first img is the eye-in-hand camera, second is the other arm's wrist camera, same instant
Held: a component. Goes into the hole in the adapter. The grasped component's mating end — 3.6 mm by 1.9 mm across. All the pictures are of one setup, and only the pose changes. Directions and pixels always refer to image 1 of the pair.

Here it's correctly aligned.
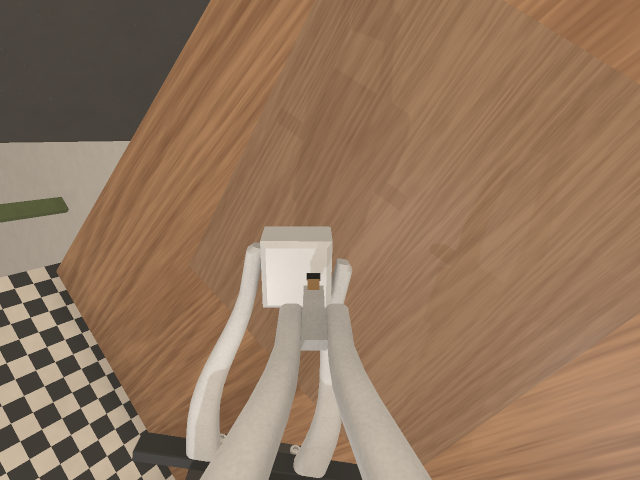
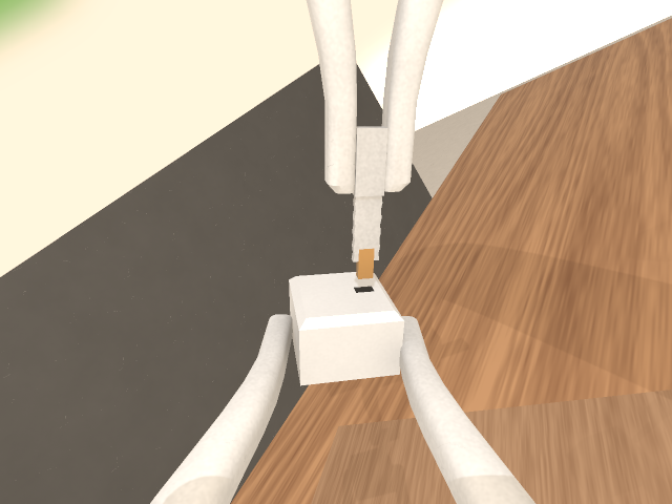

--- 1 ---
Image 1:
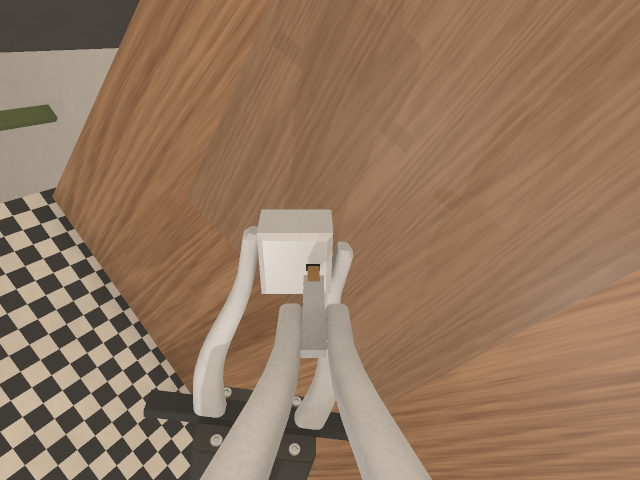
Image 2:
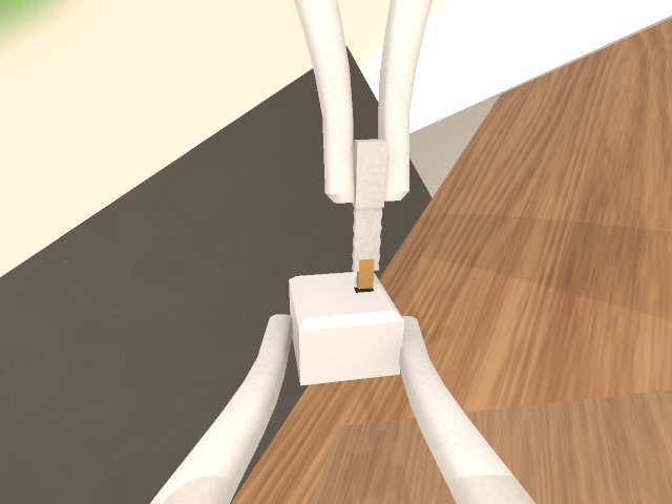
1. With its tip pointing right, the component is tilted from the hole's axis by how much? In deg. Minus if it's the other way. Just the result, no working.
0
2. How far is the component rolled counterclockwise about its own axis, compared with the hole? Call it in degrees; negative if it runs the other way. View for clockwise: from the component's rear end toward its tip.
0
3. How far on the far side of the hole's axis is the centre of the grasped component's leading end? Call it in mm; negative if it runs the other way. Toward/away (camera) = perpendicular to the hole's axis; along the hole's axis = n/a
-0.1
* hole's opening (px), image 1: (313, 267)
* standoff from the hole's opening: 0.6 mm

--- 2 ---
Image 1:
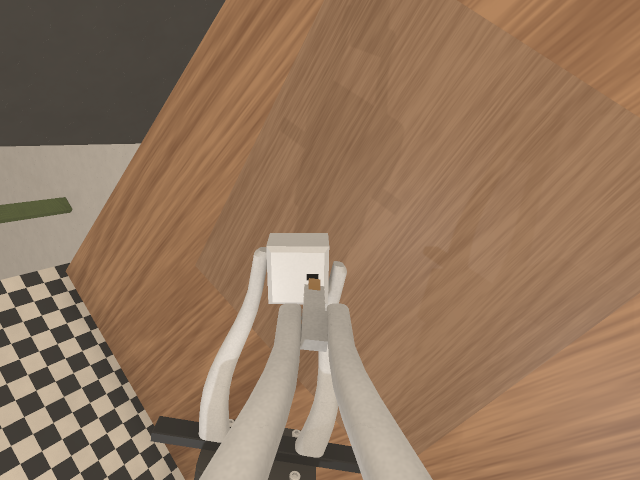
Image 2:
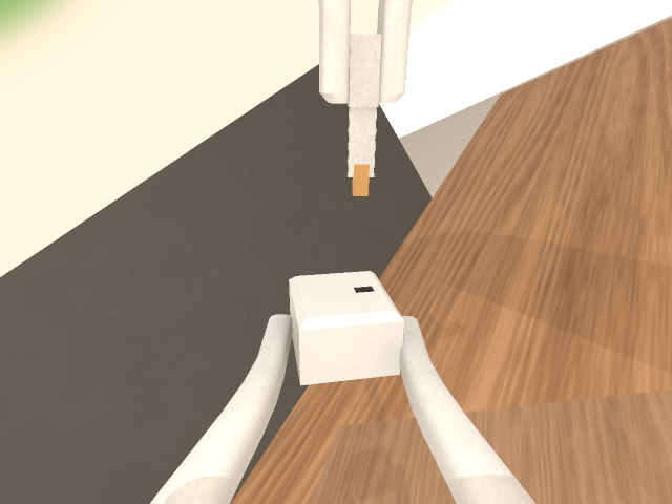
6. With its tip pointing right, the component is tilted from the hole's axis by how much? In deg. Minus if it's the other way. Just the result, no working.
0
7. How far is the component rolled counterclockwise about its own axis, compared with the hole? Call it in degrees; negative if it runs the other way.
-7
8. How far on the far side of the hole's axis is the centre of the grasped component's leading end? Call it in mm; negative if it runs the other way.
-8.6
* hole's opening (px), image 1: (312, 277)
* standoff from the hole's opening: 20.5 mm

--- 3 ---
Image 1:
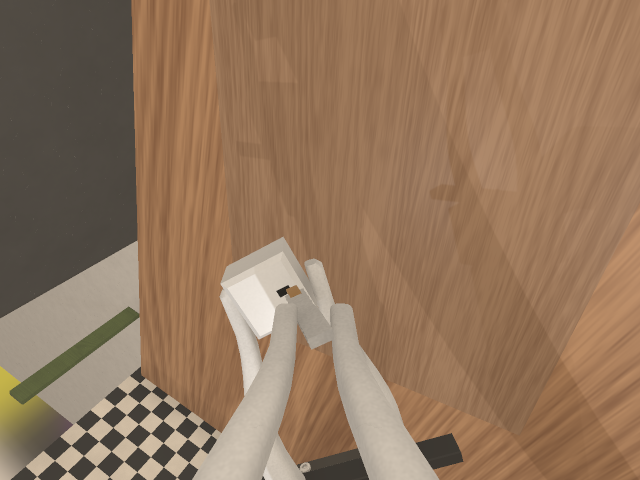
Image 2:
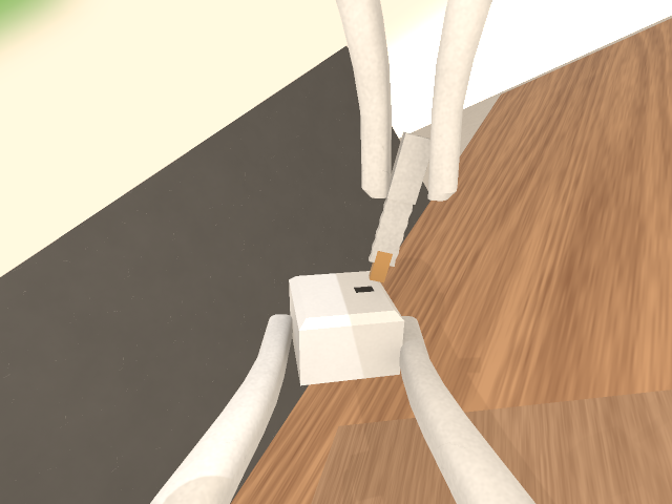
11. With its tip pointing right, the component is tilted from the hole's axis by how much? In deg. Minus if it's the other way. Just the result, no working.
-11
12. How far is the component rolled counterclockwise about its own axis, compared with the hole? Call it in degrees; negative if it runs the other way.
-9
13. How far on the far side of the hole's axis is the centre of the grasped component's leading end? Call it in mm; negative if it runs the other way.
-1.7
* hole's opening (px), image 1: (284, 291)
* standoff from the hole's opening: 2.2 mm
